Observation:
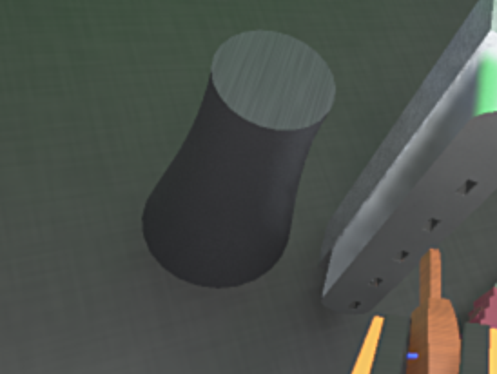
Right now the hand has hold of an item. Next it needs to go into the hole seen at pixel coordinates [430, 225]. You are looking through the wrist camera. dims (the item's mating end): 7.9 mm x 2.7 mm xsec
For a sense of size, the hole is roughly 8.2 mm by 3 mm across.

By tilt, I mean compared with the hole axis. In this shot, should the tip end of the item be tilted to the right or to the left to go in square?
It should be tilted to the right.

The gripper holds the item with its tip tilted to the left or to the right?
The tip is tilted to the left.

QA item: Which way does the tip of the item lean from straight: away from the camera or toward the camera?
The tip leans 5° toward the camera.

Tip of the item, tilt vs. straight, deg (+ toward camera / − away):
5°

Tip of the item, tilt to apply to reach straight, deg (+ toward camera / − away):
-5°

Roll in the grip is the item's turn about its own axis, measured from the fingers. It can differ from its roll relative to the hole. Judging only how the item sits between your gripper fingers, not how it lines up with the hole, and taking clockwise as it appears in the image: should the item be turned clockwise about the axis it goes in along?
No

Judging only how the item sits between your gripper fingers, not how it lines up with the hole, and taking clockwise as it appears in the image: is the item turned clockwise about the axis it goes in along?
Yes

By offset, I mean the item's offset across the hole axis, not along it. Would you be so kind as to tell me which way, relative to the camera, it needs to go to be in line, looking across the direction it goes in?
Away from the camera
